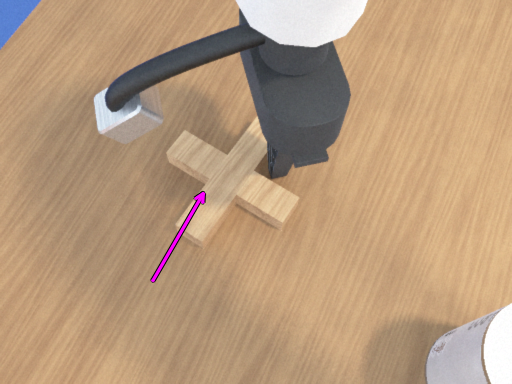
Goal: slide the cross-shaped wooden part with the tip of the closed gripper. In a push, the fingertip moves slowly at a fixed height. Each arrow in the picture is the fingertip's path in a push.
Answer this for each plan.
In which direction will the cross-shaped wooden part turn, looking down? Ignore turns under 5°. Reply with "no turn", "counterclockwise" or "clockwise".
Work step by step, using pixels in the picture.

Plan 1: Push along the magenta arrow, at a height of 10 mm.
Center of mass: [232, 179]
Path: [152, 280] to [203, 193]
Looking along the push, its line passes 16 mm left of the center of mass.
Pushing on the left turns it clockwise.
Answer: clockwise
